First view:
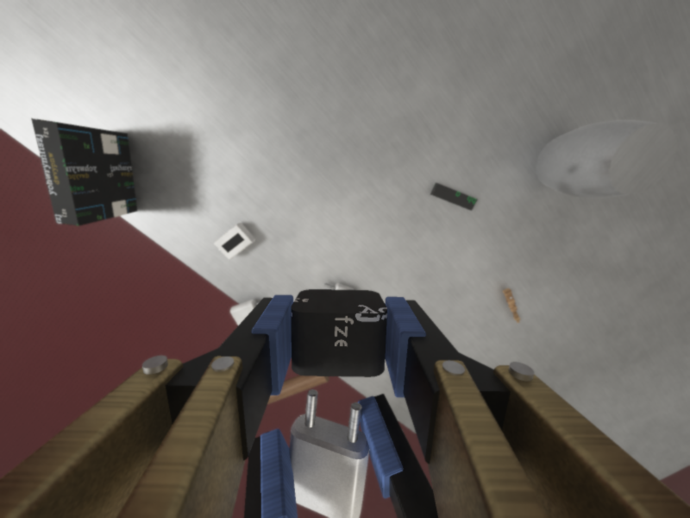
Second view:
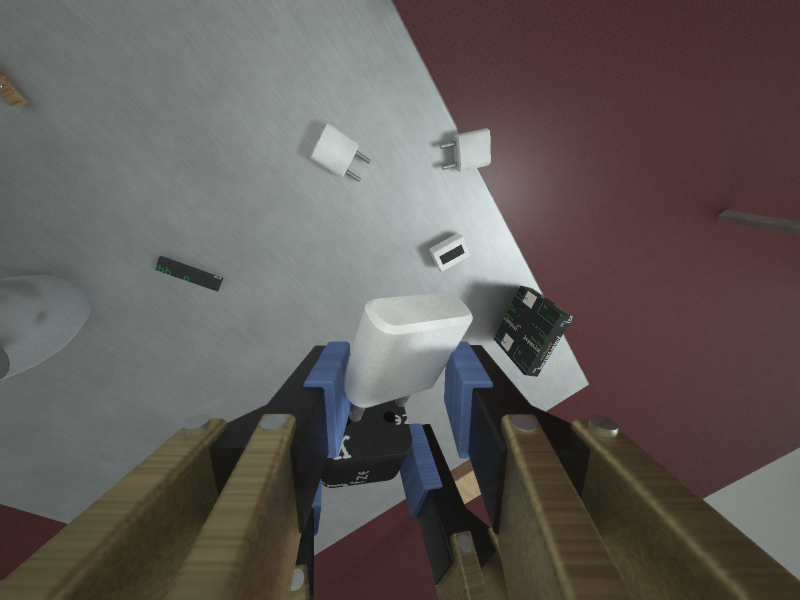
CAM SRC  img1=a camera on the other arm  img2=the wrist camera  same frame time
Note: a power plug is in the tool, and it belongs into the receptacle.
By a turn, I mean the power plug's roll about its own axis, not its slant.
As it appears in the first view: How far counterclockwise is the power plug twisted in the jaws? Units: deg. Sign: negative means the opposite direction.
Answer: -29.2

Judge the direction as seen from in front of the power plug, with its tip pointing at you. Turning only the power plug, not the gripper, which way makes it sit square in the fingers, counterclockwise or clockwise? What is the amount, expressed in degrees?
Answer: Counterclockwise, 29.2 degrees

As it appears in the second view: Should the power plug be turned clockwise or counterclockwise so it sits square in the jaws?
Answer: Clockwise

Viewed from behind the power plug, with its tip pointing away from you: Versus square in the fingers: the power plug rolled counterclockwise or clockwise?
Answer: Counterclockwise
